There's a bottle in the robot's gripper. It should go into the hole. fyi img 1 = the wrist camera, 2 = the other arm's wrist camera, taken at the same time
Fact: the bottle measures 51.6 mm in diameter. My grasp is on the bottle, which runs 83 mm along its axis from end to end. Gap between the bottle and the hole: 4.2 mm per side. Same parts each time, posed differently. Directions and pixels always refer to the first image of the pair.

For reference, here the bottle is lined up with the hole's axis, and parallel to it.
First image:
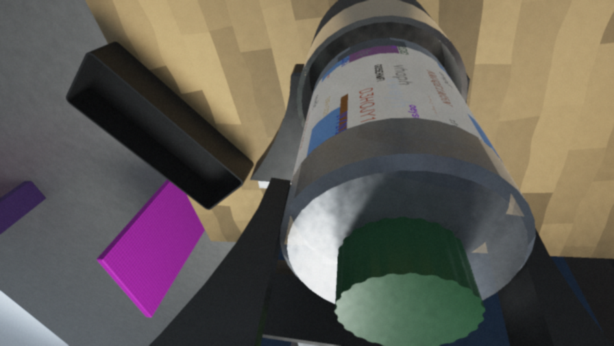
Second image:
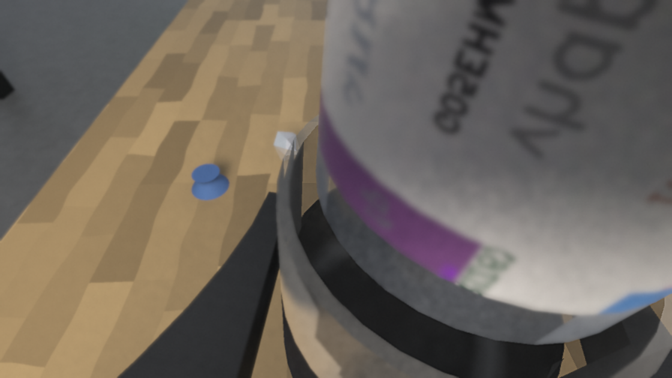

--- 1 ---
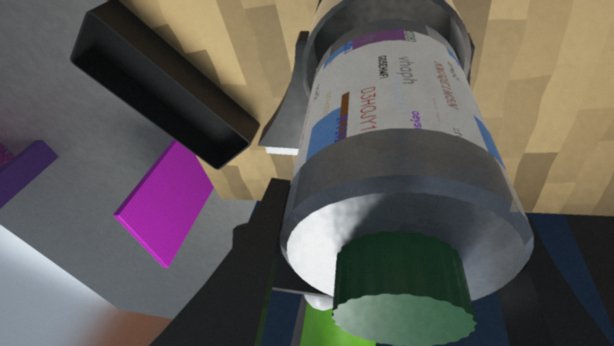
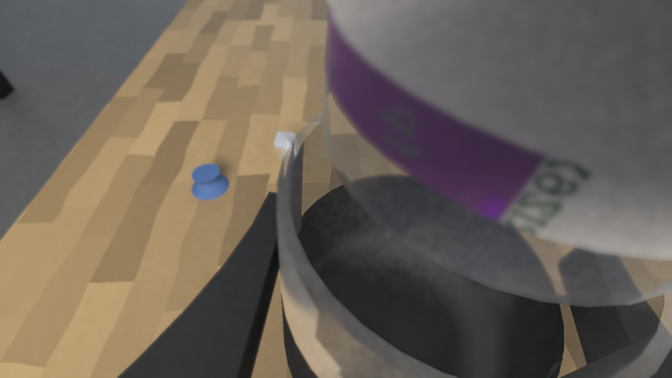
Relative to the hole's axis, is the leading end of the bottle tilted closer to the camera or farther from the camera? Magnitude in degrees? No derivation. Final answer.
0°
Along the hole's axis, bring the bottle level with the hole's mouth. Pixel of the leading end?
(382,74)

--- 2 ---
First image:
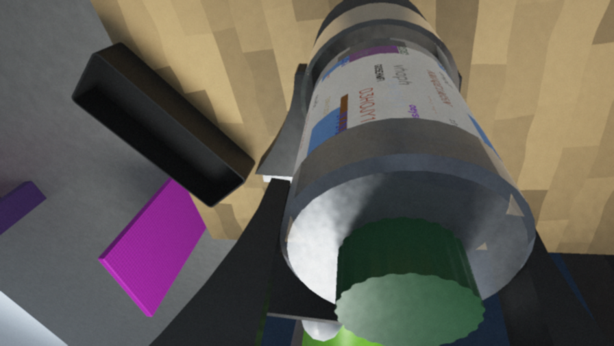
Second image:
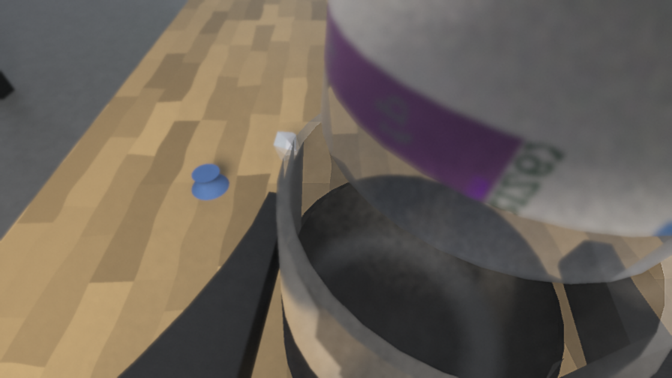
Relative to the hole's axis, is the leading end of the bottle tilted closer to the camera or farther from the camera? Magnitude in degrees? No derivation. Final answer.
0°
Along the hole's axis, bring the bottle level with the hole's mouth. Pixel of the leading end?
(376,95)

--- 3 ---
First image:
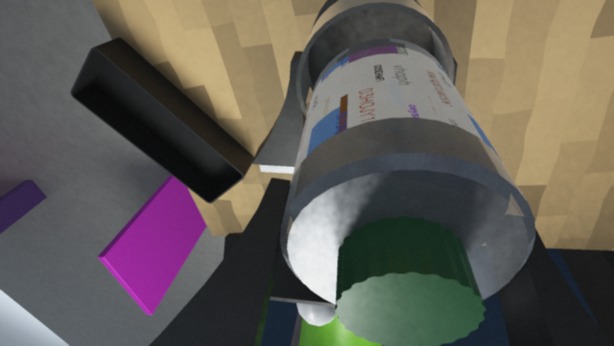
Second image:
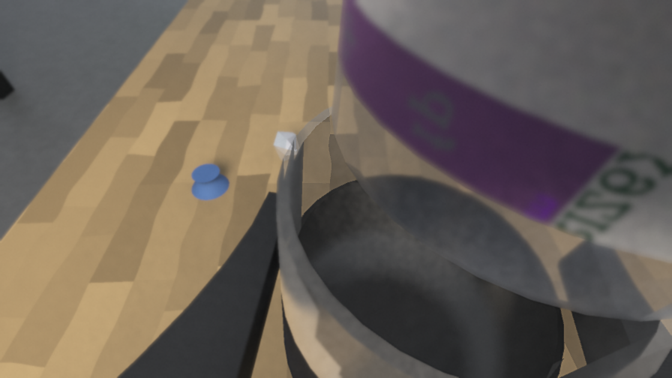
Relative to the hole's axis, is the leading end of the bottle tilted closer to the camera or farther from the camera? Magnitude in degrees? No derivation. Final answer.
0°
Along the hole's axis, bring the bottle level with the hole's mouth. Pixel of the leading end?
(375,91)

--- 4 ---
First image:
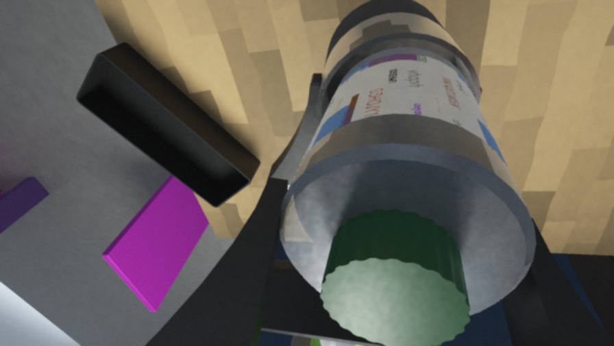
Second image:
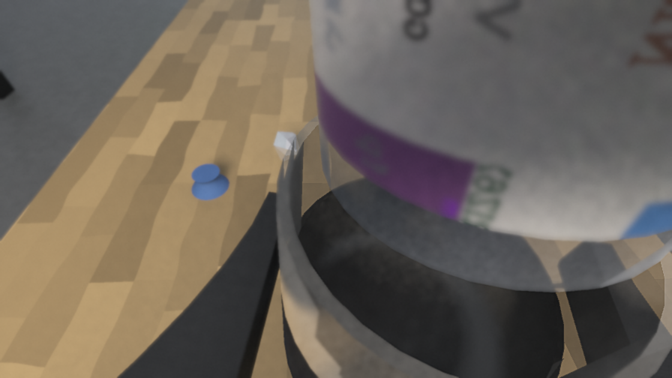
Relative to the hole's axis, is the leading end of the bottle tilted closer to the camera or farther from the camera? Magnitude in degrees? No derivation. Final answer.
6° farther
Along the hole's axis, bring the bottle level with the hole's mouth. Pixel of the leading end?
(396,108)

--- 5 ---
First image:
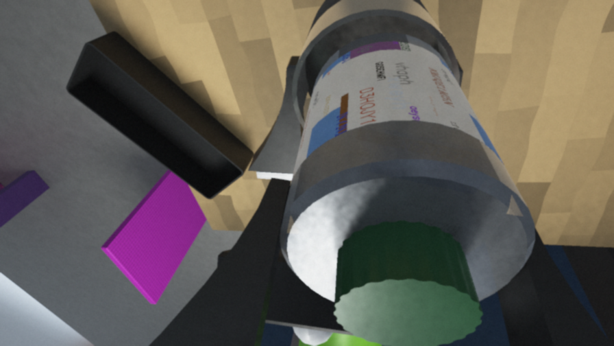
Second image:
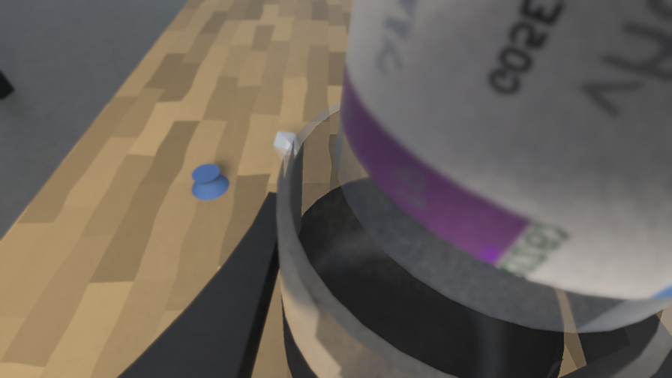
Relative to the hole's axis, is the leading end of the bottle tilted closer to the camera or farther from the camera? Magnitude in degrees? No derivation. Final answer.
0°
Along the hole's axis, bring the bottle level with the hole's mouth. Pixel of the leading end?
(379,96)
